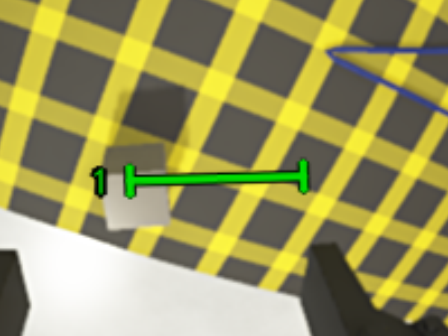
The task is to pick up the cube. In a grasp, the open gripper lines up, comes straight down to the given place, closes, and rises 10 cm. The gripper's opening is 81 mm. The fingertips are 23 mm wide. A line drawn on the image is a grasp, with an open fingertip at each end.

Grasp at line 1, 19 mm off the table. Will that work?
No
